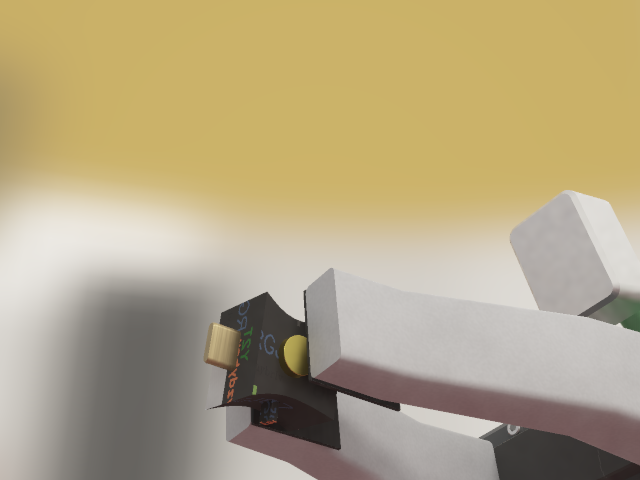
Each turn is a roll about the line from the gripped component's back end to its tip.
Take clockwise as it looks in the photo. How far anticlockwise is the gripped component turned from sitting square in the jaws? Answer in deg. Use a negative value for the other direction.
-16
